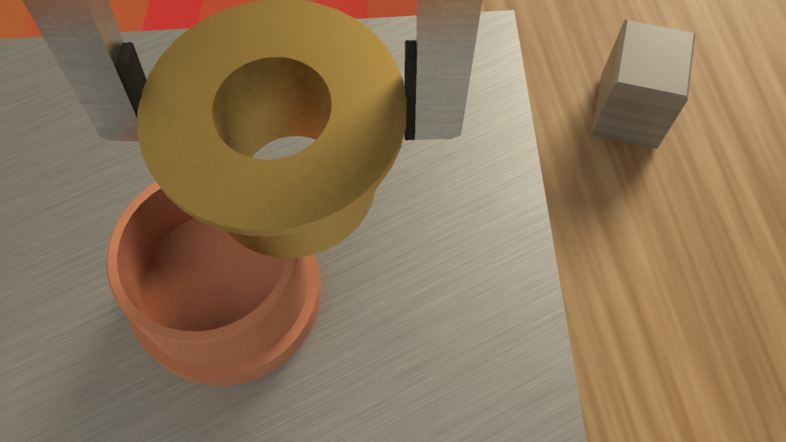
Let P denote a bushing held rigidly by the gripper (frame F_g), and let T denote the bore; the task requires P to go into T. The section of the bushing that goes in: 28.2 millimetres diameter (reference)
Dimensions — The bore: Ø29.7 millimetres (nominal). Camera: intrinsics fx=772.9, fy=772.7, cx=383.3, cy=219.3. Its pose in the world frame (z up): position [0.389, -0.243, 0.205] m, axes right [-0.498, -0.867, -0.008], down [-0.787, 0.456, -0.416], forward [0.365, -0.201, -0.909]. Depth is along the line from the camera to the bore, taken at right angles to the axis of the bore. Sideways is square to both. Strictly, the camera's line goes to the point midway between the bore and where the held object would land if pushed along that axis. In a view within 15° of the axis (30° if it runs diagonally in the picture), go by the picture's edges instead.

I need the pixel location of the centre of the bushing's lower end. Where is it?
(293, 179)
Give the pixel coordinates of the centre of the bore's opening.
(202, 249)
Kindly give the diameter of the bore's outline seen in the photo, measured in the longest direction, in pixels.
174 px
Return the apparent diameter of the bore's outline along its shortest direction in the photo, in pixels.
152 px
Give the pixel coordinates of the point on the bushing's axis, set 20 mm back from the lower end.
(274, 117)
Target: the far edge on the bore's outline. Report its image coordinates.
(177, 180)
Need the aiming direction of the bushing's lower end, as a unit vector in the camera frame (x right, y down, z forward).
[0.02, 0.40, 0.91]
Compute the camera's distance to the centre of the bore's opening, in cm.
13.8 cm
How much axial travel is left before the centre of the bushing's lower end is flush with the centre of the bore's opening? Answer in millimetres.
9.3 mm
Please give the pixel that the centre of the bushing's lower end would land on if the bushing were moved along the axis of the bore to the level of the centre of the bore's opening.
(299, 203)
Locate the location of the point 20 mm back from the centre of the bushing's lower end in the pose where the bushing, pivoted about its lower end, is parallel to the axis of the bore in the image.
(277, 115)
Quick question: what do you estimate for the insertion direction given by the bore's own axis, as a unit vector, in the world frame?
[0.00, 0.00, -1.00]
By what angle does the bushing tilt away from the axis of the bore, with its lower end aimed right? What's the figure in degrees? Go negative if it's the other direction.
+1
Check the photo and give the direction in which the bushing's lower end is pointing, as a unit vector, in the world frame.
[0.00, -0.02, -1.00]
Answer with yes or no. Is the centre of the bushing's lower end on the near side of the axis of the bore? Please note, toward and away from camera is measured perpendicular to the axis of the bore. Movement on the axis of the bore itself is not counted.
No
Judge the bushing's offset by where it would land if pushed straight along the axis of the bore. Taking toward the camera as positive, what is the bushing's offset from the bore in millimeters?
-1.4 mm
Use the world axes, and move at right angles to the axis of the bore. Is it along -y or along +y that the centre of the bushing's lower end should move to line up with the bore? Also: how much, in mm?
+y, 18.6 mm
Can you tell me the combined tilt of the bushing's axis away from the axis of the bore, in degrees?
1°
